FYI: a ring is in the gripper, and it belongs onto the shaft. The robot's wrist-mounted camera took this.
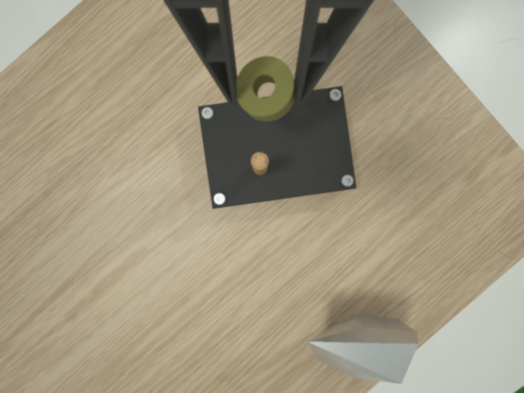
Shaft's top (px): (259, 160)
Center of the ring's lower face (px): (268, 93)
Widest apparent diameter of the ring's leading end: 58 px
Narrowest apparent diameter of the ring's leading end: 53 px
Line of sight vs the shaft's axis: 7 deg
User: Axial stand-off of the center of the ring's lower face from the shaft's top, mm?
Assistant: Can't tell exactly from nearly end-on: probably 4 to 19 mm. A look from the side would settle it.
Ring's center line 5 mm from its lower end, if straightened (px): (268, 89)
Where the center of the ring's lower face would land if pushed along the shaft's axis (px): (267, 100)
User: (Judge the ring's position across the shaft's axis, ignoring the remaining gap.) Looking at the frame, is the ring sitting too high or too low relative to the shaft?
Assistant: Too high
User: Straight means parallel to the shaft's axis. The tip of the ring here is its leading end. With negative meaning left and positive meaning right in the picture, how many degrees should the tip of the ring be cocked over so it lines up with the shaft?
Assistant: -13°
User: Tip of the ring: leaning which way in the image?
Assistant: Right
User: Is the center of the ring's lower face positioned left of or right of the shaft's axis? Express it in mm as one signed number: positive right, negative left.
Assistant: +3.8
